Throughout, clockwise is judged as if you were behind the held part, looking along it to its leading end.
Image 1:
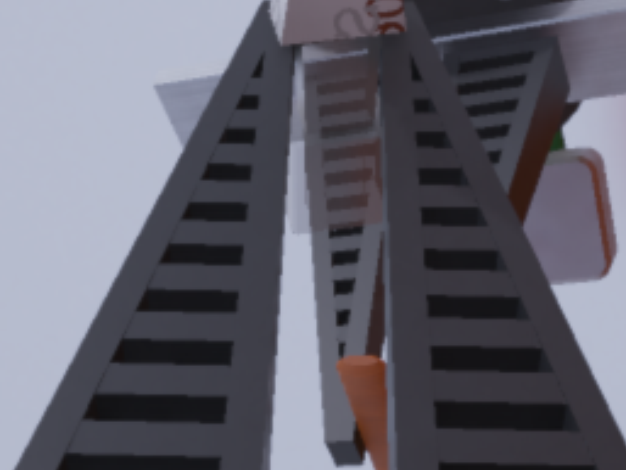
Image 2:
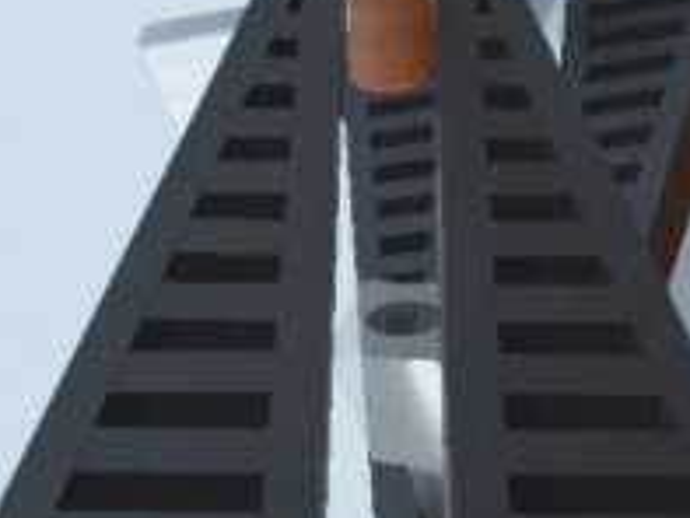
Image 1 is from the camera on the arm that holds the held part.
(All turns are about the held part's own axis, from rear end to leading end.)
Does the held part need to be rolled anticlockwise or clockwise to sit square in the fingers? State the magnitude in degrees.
clockwise, 13°
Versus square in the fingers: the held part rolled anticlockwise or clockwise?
anticlockwise
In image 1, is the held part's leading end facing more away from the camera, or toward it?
away
